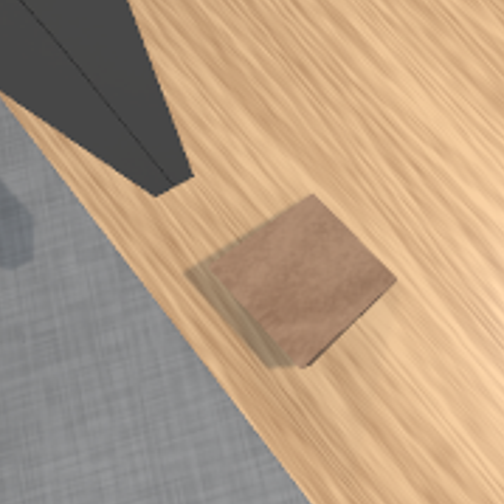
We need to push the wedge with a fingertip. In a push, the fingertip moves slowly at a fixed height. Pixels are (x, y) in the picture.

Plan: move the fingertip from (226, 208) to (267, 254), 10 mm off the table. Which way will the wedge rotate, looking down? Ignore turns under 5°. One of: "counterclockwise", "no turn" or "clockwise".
no turn
